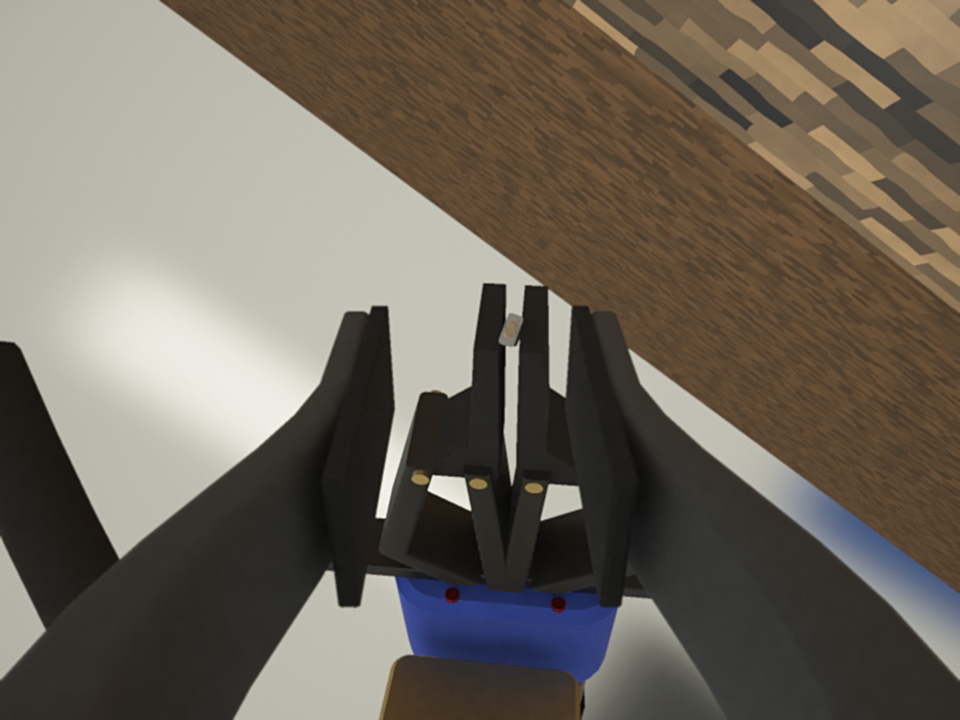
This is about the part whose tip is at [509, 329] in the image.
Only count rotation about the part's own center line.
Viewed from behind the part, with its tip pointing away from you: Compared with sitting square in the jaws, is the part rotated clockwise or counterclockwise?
counterclockwise
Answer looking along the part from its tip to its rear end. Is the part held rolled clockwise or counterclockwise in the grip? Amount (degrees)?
clockwise, 16.6°
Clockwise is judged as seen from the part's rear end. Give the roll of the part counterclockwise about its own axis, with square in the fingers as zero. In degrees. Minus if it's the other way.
16.6
